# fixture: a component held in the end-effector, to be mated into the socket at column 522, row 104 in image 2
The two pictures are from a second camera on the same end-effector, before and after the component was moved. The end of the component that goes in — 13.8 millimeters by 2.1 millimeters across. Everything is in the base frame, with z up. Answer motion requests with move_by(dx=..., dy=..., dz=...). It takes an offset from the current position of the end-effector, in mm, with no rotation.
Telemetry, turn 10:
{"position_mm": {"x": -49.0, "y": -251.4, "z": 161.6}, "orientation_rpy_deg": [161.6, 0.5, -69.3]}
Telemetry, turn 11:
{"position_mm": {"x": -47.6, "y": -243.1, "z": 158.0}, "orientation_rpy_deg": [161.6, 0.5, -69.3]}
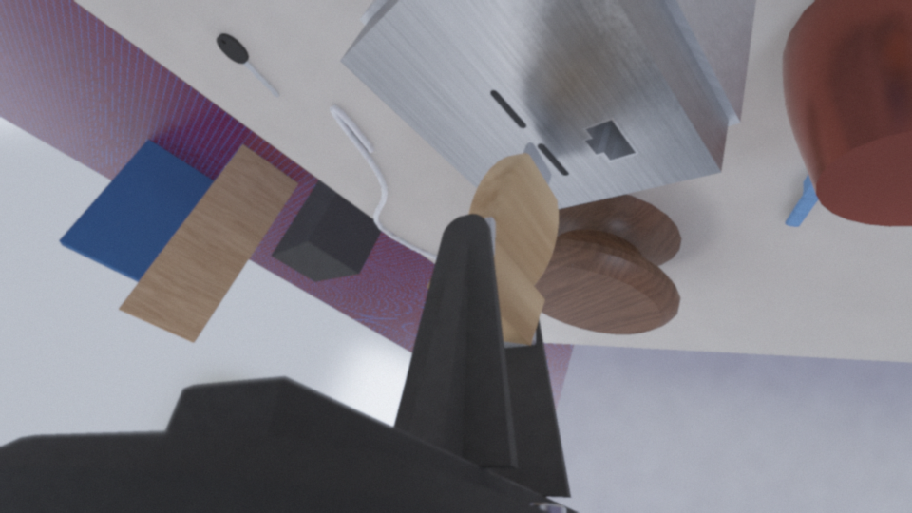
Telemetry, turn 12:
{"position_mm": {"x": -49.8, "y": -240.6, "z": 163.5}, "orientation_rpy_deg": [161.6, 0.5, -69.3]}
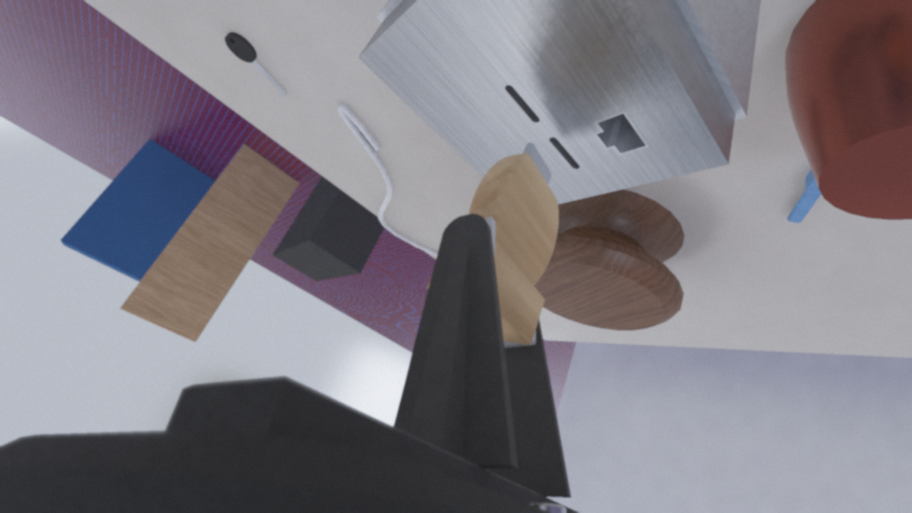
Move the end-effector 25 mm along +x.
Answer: move_by(dx=25.0, dy=0.0, dz=0.0)
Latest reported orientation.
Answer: [161.6, 0.5, -69.3]
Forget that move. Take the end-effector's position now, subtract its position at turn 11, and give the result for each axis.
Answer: {"x": -2.2, "y": 2.5, "z": 5.5}
